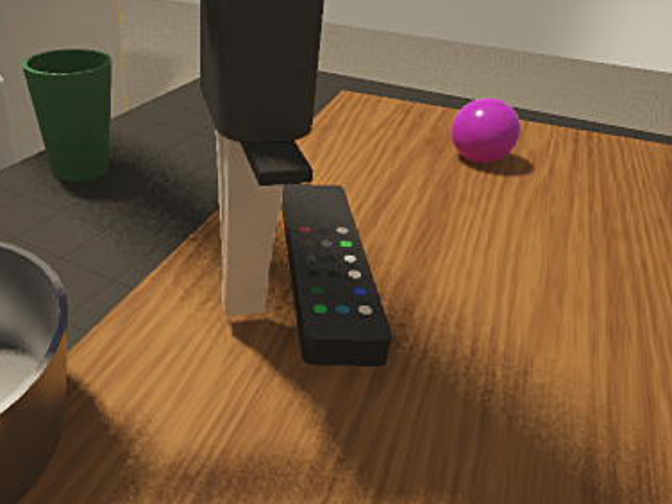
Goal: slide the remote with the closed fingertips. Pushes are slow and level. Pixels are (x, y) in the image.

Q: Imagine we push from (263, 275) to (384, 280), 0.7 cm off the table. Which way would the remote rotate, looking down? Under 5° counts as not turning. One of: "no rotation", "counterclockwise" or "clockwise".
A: counterclockwise

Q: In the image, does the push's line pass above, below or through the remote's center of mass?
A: Below it

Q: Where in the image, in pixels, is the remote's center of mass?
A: (326, 259)

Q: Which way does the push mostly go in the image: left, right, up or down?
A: right
